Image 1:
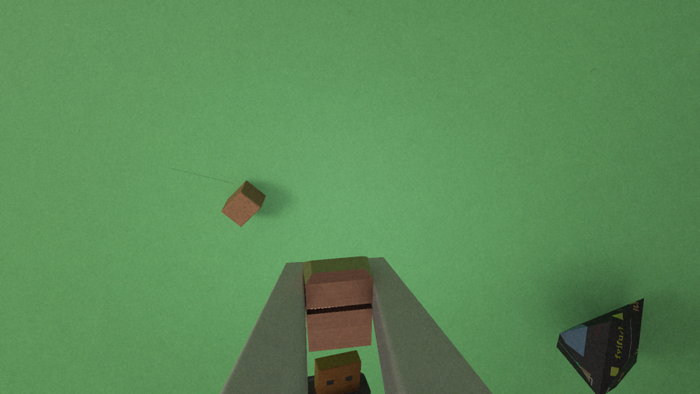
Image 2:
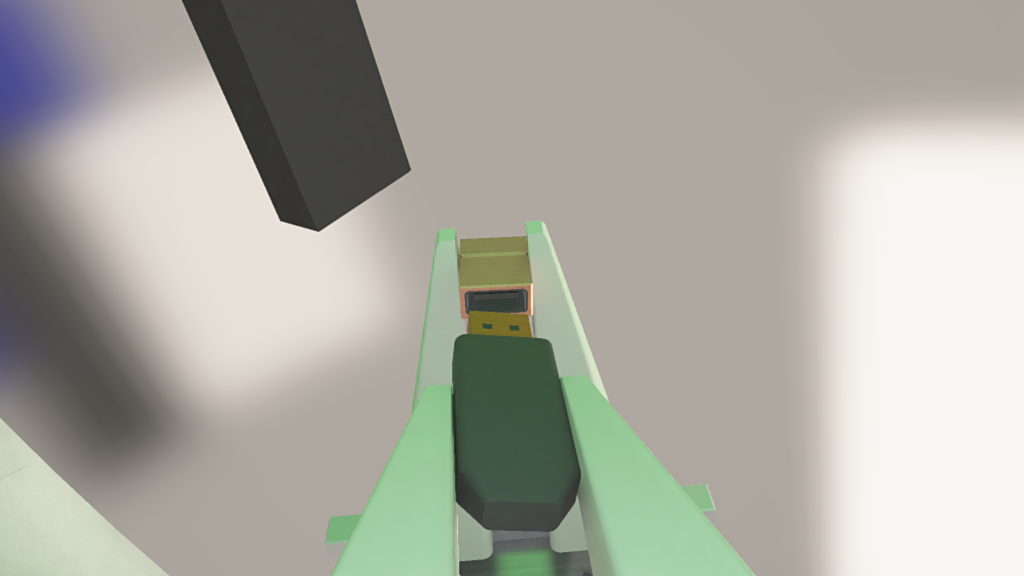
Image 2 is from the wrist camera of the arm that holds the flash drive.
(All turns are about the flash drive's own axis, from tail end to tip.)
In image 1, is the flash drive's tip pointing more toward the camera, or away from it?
Toward

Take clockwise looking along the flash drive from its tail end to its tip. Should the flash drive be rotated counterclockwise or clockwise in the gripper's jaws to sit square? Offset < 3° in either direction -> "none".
Counterclockwise
